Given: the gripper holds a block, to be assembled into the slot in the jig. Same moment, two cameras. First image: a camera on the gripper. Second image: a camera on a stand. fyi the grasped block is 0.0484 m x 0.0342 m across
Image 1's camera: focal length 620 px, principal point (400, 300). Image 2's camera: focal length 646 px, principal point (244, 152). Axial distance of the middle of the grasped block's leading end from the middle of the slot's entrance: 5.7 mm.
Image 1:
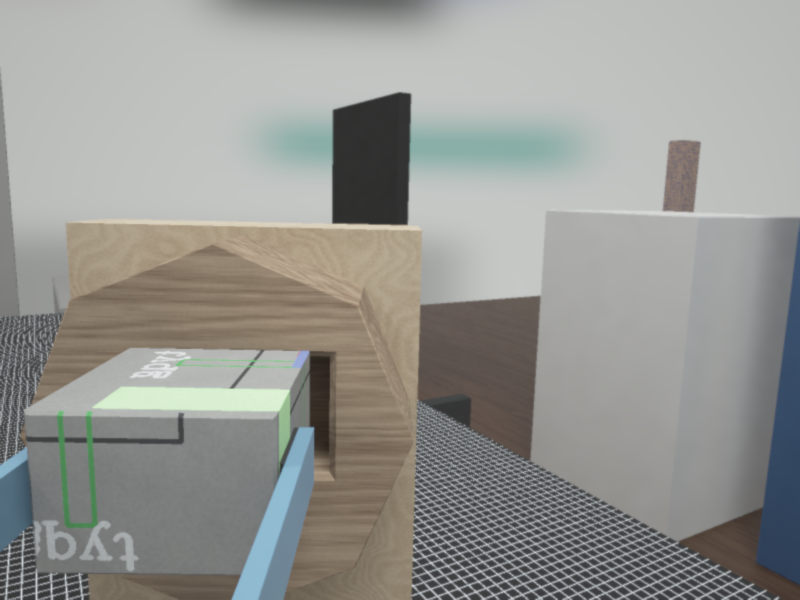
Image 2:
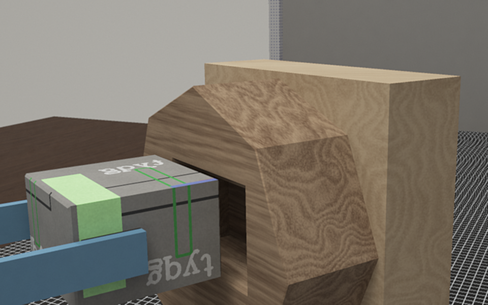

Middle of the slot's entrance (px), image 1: (243, 415)
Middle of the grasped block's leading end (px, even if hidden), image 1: (222, 408)
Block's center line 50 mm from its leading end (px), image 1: (155, 494)
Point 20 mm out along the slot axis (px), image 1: (224, 443)
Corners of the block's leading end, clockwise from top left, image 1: (134, 349), (307, 353), (307, 465), (139, 463)
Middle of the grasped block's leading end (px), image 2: (187, 211)
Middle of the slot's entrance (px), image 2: (206, 221)
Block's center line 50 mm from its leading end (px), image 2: (51, 238)
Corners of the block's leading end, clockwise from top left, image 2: (157, 156), (218, 181), (221, 273), (161, 235)
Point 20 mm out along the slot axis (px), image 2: (157, 232)
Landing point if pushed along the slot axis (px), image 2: (200, 208)
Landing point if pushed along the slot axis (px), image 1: (227, 402)

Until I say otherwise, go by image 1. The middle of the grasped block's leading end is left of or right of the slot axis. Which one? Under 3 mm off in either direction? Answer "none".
Left

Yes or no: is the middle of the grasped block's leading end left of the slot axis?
Yes

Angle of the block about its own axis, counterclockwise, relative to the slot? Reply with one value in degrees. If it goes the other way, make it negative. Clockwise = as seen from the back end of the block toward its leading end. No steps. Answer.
0

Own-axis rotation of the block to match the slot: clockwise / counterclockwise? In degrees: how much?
0 deg

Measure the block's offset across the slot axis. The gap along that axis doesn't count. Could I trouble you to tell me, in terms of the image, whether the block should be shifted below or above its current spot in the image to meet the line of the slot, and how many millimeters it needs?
Below, 4.1 mm

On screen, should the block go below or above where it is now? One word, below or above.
below
